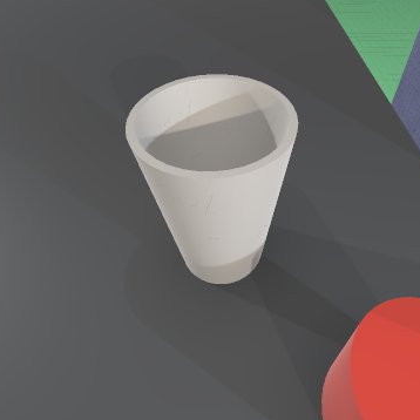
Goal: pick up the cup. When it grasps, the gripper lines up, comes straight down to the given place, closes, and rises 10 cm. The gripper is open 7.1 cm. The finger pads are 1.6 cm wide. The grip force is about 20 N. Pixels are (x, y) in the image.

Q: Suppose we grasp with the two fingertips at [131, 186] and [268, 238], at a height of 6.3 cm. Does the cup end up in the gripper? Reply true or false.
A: true
